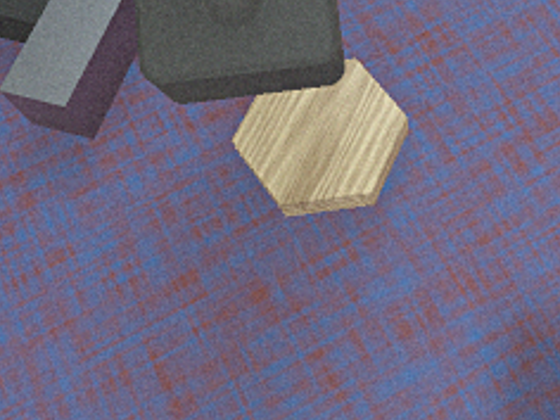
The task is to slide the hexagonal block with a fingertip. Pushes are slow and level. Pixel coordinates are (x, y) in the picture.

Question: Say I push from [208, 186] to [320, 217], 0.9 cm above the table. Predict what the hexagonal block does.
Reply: It slides, and turns counterclockwise by about 20° (seen from above).

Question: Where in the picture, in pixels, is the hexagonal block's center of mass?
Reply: [322, 135]

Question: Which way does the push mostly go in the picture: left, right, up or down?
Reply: right
